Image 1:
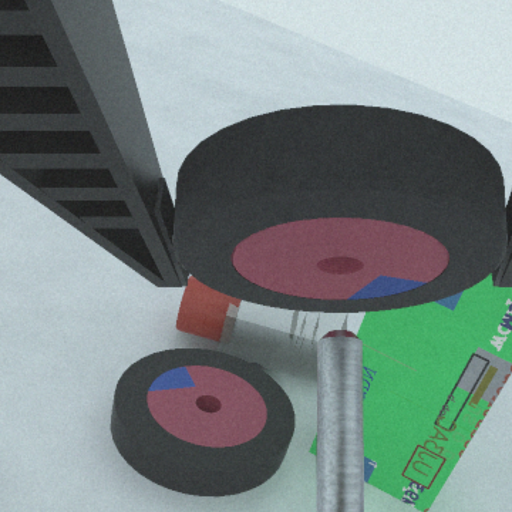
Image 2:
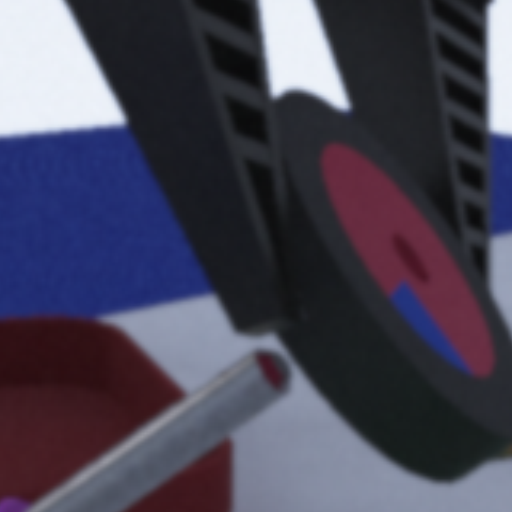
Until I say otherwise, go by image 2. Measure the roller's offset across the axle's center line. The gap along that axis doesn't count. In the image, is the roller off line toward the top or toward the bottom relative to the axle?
Toward the top
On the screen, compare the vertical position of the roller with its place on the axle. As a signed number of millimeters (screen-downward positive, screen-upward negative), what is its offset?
-2 mm
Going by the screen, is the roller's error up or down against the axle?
The error is up on the screen.
